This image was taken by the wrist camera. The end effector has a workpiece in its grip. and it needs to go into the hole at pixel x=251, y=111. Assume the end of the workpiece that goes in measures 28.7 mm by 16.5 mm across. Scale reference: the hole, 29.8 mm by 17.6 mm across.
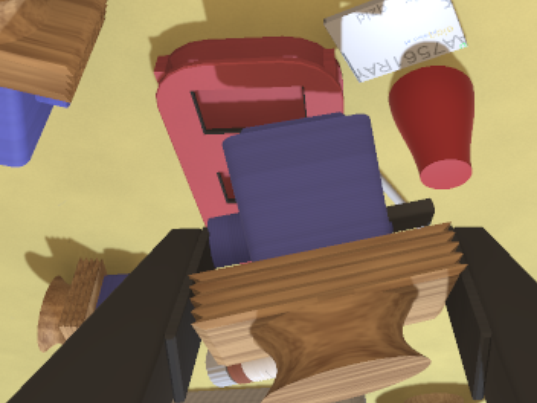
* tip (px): (293, 135)
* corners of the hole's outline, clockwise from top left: (191, 91), (302, 87), (306, 129), (205, 133)
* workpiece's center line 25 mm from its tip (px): (313, 227)
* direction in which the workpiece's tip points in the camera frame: [-0.21, -0.78, 0.59]
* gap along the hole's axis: 17.6 mm
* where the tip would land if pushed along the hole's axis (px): (295, 85)
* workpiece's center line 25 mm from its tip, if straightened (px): (290, 225)
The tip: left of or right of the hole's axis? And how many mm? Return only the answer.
11.4 mm right
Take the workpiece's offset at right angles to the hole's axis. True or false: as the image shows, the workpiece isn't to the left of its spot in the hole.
True
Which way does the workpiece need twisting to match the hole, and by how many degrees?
Counterclockwise, 2°
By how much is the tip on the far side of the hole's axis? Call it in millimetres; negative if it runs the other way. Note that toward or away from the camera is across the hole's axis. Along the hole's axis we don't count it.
-11.8
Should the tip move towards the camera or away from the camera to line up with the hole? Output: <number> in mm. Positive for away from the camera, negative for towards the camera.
11.8
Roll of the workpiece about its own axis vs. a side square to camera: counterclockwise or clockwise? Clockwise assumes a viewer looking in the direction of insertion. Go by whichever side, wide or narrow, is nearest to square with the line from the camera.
clockwise
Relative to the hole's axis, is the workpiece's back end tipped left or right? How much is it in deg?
12 degrees right
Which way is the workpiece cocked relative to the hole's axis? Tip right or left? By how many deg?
12 degrees left
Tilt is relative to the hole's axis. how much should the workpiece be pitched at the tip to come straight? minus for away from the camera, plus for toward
-4°
